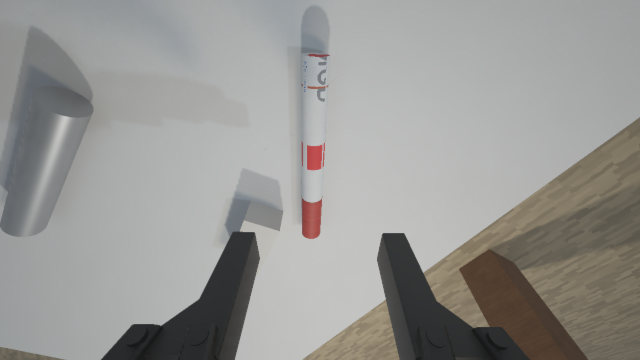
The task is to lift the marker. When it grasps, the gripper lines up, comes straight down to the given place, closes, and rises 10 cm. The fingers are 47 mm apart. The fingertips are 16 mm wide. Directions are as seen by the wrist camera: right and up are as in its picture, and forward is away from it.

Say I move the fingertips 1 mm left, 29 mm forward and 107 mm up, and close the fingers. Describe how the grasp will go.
The fingers miss it, and close on air.

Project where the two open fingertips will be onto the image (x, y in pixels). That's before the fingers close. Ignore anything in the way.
(269, 18) and (362, 19)

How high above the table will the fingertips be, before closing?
13 mm
